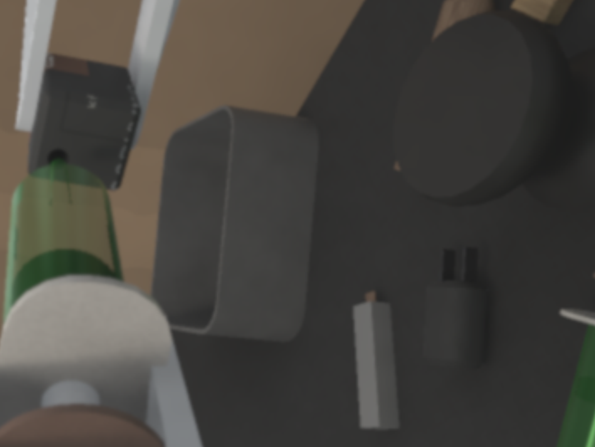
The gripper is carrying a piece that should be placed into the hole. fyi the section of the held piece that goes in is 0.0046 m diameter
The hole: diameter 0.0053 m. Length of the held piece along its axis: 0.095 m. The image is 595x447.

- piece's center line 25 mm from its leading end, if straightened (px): [61, 217]
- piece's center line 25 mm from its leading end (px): [61, 217]
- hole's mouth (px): [58, 159]
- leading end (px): [58, 166]
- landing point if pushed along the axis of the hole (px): [58, 155]
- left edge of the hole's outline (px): [47, 159]
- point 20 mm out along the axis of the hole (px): [59, 197]
